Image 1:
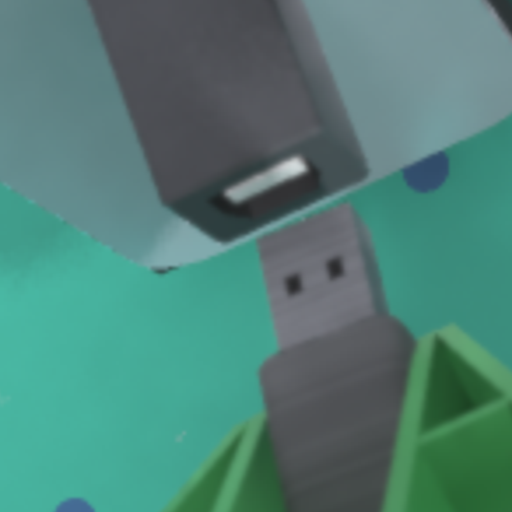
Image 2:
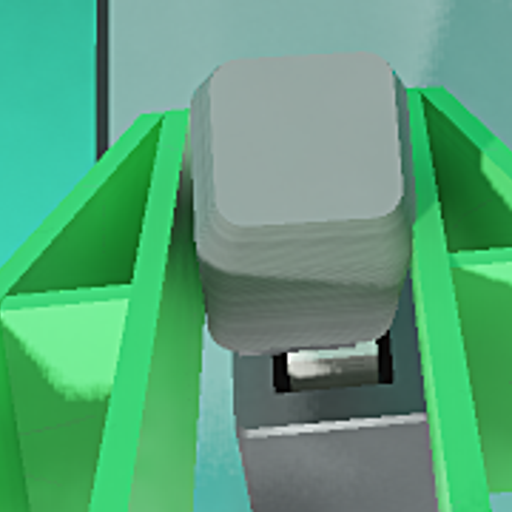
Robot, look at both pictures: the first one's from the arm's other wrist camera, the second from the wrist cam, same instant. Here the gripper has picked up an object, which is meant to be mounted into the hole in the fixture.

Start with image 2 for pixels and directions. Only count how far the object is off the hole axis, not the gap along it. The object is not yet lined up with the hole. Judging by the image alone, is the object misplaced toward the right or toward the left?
Toward the left
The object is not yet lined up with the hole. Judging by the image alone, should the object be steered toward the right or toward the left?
Toward the right
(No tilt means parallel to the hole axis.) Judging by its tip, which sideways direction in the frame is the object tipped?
Left
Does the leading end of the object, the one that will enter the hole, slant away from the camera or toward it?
away
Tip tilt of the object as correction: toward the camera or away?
As correction, the tip should be tilted 17° toward the camera.
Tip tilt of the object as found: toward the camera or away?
As found, the tip is tilted 17° away from the camera.
